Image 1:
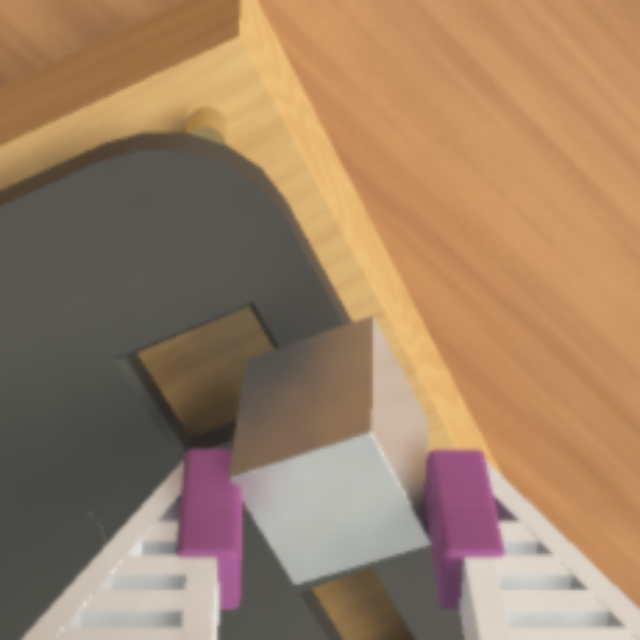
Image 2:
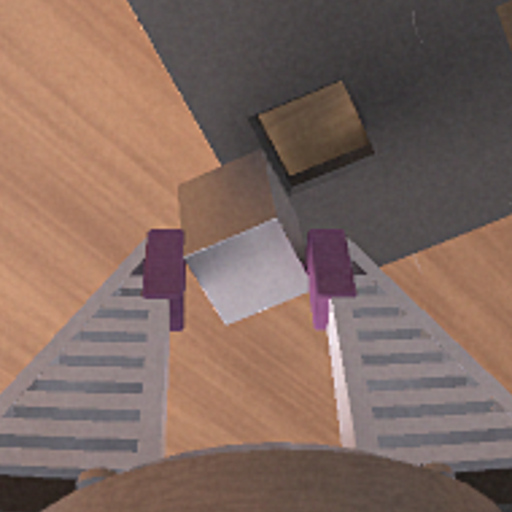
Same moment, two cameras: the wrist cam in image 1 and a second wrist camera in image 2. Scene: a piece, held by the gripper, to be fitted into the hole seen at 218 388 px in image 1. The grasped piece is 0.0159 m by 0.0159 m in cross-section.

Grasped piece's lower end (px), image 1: [337, 389]
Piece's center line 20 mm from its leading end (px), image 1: [331, 506]
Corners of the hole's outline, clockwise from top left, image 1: [124, 362], [249, 310], [309, 414], [189, 461]
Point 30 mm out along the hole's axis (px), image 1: [207, 554]
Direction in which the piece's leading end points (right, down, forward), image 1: [0.07, -0.50, 0.86]
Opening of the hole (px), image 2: [316, 138]
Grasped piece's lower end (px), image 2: [238, 200]
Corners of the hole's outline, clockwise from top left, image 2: [254, 120], [342, 83], [376, 156], [291, 190]
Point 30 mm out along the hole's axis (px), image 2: [335, 240]
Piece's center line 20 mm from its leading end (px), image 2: [250, 270]
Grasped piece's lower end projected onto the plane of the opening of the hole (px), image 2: [236, 170]
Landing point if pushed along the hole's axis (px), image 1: [334, 343]

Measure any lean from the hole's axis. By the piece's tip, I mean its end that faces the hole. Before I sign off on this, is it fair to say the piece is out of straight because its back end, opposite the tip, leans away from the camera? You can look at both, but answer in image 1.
Yes

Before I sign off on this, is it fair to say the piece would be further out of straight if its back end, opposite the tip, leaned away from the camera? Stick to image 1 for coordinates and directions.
Yes

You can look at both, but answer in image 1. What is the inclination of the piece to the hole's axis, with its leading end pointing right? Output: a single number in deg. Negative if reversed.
4

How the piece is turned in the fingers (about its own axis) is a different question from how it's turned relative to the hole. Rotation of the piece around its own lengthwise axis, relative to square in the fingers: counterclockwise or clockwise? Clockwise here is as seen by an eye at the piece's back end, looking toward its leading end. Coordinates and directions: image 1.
Counterclockwise

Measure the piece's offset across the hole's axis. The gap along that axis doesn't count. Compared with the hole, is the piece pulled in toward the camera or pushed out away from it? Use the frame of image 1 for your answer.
Pulled in

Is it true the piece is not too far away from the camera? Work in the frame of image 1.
Yes

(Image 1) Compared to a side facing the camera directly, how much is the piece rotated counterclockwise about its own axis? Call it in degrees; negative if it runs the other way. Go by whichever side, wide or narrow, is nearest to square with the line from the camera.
26

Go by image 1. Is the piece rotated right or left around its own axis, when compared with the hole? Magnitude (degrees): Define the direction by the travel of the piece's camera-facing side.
Right, 1°

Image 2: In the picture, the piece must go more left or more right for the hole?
More right

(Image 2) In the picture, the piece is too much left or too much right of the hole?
Too much left
